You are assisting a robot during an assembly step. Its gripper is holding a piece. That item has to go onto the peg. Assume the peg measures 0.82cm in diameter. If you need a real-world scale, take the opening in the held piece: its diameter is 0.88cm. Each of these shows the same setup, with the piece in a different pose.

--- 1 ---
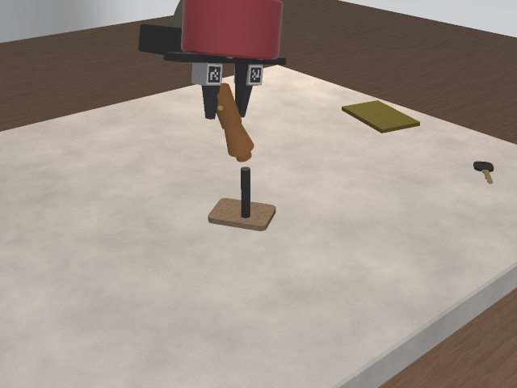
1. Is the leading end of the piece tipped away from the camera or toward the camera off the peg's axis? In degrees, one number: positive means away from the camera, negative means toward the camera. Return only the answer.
10.5
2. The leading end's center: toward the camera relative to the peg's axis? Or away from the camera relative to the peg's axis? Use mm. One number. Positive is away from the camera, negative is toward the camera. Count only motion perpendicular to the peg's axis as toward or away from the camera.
-4.0
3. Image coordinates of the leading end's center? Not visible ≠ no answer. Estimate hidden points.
(244, 157)
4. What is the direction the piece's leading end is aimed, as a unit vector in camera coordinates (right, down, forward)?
[0.28, 0.75, 0.60]
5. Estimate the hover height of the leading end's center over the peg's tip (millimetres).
12.6 mm

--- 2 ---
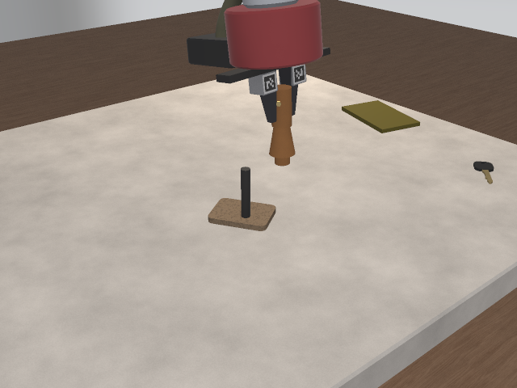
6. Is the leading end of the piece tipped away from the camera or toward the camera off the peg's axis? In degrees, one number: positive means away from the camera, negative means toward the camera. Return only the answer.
-2.4
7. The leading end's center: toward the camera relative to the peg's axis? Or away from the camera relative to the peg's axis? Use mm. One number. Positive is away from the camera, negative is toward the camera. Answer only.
10.4
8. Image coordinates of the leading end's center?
(282, 163)
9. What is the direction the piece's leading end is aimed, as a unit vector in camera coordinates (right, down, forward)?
[0.03, 0.90, 0.43]
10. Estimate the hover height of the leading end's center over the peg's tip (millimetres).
0.9 mm

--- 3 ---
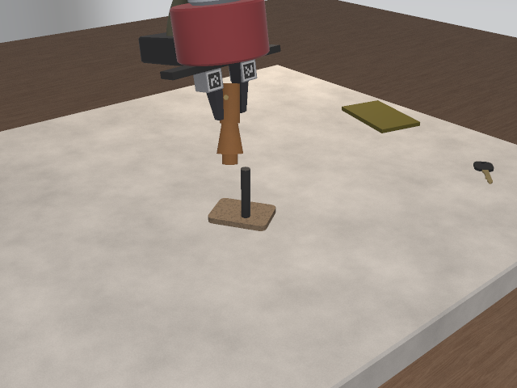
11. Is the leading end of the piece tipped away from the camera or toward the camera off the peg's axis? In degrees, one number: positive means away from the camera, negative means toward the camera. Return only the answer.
-19.8
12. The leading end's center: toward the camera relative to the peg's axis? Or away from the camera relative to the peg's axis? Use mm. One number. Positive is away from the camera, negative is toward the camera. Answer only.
-0.1
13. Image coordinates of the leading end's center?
(230, 164)
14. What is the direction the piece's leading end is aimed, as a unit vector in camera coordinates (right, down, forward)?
[0.00, 0.99, 0.14]
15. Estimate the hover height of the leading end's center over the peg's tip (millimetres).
4.5 mm

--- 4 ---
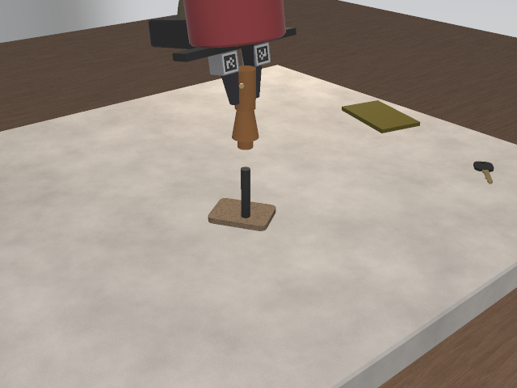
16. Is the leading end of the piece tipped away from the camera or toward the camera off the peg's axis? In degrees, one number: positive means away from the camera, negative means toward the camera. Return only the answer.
0.0
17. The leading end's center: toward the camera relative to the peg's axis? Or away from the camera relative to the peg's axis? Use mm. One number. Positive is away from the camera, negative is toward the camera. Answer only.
0.0
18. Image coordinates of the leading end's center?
(245, 147)
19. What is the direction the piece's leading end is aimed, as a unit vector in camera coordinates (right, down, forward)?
[-0.01, 0.88, 0.47]
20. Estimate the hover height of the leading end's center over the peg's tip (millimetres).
20.4 mm
